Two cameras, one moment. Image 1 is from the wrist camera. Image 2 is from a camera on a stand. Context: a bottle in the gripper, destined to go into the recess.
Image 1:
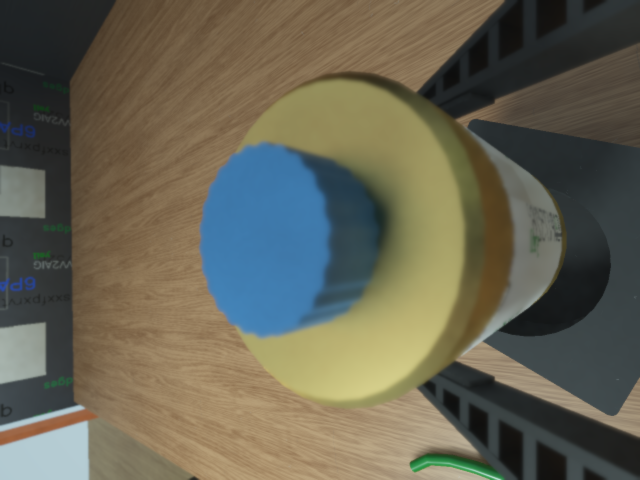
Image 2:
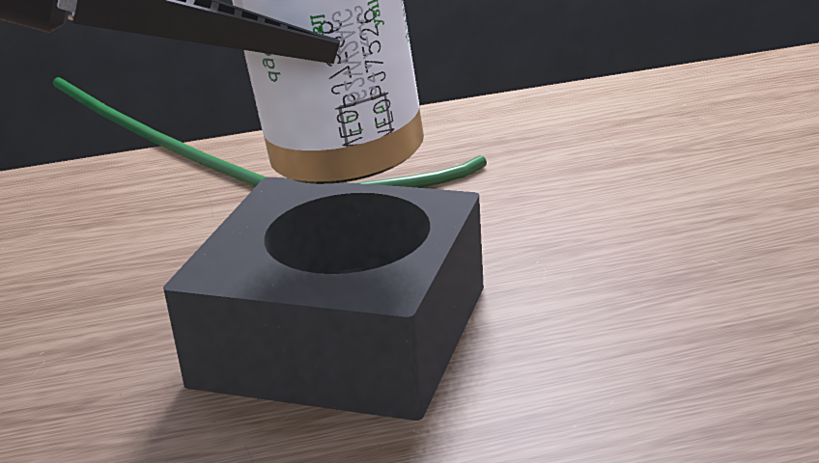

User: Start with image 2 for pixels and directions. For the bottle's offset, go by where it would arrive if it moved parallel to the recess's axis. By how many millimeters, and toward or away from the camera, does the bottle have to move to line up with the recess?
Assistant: 8.1 mm away from the camera.
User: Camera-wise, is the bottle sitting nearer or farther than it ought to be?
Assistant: nearer
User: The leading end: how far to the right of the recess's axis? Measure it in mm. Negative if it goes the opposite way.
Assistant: +3.6
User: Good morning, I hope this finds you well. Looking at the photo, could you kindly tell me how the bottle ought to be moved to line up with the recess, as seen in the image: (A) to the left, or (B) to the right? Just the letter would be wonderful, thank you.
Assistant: A
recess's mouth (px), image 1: (515, 260)
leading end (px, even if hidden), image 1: (473, 239)
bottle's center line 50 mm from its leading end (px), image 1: (415, 239)
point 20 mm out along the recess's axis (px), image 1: (500, 260)
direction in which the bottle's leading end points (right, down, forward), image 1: [0.64, 0.00, 0.77]
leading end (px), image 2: (347, 151)
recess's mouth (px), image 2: (347, 230)
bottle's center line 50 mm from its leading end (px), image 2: (322, 23)
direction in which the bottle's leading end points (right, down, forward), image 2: [0.15, 0.87, 0.47]
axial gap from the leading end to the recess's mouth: 38.1 mm
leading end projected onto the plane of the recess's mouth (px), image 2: (357, 239)
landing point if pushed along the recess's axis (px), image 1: (506, 241)
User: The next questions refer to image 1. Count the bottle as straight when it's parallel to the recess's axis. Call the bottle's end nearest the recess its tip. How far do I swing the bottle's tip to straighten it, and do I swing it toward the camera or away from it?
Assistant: 4.3°, toward the camera
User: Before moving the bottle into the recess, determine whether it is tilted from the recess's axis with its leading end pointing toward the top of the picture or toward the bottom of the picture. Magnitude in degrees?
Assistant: up, 1.3°
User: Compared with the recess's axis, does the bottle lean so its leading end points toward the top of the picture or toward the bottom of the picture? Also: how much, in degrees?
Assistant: up, 1.3°
